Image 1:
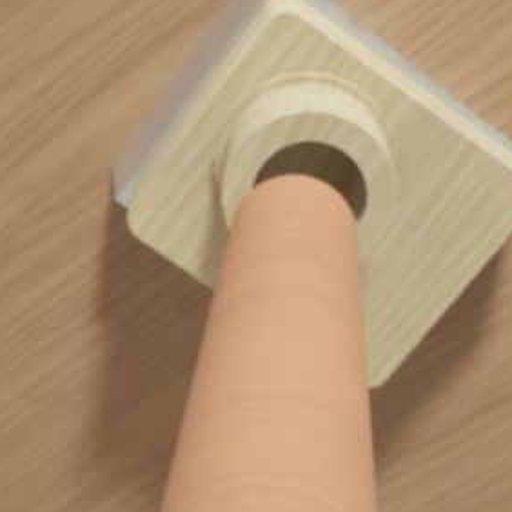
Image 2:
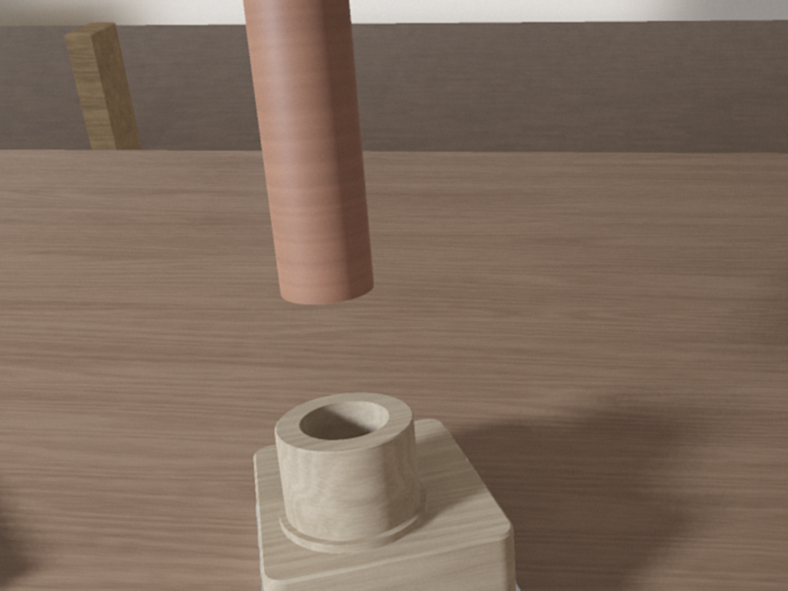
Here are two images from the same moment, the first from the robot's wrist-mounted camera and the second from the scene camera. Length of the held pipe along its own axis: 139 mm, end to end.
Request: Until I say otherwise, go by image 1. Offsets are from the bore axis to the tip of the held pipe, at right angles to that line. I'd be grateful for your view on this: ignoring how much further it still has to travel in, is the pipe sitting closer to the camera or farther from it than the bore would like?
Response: closer

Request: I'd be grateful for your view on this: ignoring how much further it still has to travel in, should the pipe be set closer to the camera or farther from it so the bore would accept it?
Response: farther

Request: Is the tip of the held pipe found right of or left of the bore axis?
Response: left

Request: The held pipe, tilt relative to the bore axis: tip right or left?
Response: right

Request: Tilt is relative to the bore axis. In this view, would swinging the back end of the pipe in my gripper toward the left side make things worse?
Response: Yes

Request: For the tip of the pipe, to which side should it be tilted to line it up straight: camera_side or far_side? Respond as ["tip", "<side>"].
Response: ["tip", "camera_side"]
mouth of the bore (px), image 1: (309, 197)
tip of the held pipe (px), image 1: (293, 236)
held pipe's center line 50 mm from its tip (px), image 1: (284, 331)
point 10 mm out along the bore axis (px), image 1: (310, 211)
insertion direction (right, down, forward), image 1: [0.05, -0.37, 0.93]
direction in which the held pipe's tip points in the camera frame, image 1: [0.10, -0.33, 0.94]
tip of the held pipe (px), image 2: (327, 288)
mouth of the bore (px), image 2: (344, 419)
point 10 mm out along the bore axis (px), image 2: (340, 386)
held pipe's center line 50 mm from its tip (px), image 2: (306, 89)
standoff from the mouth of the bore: 40.0 mm
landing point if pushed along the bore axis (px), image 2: (343, 429)
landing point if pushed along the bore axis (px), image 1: (288, 176)

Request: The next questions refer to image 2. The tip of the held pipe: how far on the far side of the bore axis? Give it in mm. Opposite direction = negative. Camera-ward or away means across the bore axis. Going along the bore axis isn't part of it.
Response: -6.6

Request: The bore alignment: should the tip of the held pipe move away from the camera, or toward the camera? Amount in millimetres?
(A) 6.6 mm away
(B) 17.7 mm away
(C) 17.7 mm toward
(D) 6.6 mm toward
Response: A
